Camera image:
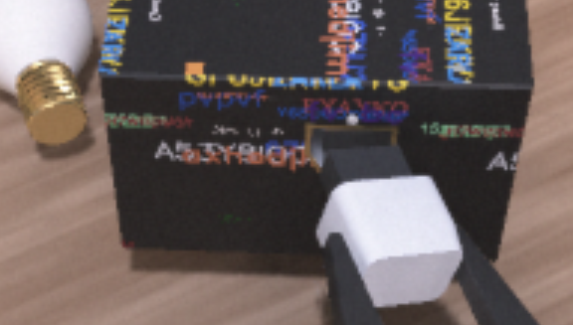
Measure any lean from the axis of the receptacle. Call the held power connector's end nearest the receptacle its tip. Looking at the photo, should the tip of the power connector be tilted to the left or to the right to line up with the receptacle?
To the right.
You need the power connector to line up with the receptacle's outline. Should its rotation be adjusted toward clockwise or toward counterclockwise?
It should be adjusted toward counterclockwise.
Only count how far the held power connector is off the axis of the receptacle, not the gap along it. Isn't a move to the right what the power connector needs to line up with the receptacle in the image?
No
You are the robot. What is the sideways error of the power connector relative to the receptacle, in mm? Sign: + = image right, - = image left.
+0.9 mm
